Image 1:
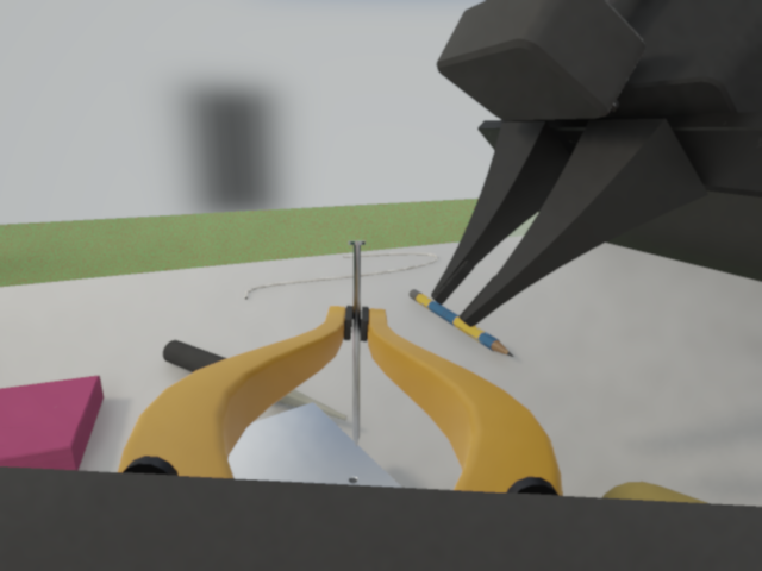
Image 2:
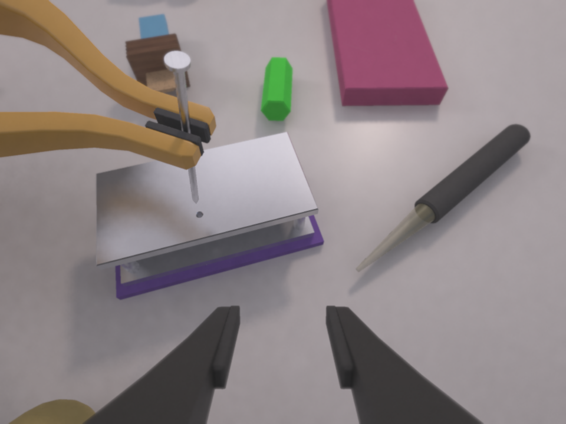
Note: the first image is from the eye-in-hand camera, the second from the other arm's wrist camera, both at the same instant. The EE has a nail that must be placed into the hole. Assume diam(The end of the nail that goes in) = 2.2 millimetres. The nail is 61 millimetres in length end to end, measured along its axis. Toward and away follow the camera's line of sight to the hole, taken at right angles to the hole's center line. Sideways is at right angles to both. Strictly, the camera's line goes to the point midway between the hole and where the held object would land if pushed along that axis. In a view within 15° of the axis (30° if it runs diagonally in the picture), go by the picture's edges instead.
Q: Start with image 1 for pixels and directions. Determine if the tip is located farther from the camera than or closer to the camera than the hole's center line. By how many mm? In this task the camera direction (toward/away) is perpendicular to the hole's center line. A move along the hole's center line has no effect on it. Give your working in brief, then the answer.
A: Image 1: tip at (356, 446), hole at (353, 479)
Image 2: tip at (196, 203), hole at (199, 214)
Let g be the gap along the axis, d the offset away from image 1's camera, and s the offset to the right in image 1
s ≈ 0.9 mm
In image 1 it looks 9.2 mm out along the axis: 0.77 g + 0.64 d = 9.2
In image 2 it looks 4.1 mm out along the axis: 0.54 g - 0.58 d - 0.61 s = 4.1
Solving: g = 10.5 mm, d = 1.8 mm
=> 1.8 mm farther
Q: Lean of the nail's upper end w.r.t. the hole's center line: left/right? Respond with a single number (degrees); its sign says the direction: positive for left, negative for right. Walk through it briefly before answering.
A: Tip at (356, 446)
50 mm back along its center line: (356, 278)
If it were straight, that would be at (355, 286)
The difference has a component of 0.9 px right
At about 3.66 px/mm, that's 0.9 / 3.66 = 0.2 mm
Its upper end leans asin(0.2 / 50) = 0° that way
=> 0
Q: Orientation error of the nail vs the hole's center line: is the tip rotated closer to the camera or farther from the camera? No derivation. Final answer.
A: closer
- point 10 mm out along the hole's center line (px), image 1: (353, 451)
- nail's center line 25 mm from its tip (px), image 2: (191, 163)
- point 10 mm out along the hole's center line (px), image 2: (193, 201)
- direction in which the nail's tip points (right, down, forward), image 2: [-0.17, 0.44, 0.88]
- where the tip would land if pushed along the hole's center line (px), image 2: (202, 217)
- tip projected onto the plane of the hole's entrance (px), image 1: (356, 475)
